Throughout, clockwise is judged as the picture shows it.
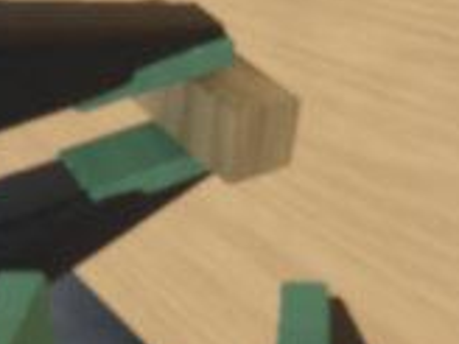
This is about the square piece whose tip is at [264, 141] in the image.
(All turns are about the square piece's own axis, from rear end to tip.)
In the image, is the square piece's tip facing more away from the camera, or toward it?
Toward
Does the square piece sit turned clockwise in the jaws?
Yes
